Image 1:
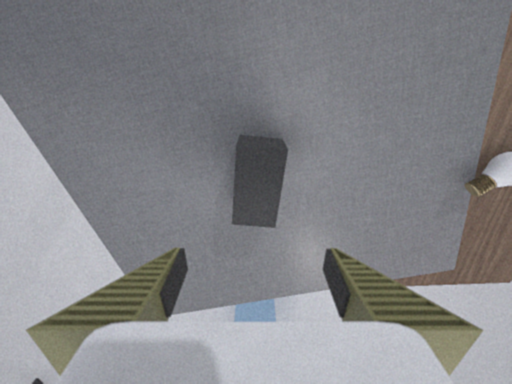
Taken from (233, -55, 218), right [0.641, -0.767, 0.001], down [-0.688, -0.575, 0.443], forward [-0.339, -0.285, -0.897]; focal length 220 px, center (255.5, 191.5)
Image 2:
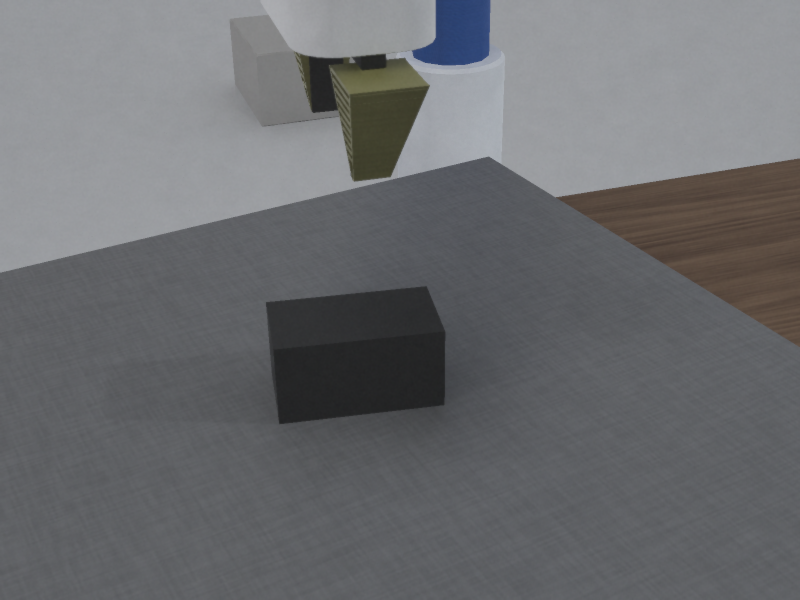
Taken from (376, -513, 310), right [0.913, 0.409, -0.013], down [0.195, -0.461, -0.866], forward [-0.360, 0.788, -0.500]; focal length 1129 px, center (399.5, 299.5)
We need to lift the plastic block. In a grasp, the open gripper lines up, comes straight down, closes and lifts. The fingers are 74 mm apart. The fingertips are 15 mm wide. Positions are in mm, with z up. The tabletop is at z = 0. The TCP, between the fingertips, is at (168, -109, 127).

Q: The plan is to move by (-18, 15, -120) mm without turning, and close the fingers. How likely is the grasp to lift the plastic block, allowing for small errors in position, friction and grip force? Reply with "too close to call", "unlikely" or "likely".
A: unlikely

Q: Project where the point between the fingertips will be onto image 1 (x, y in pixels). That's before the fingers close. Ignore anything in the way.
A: (232, 178)
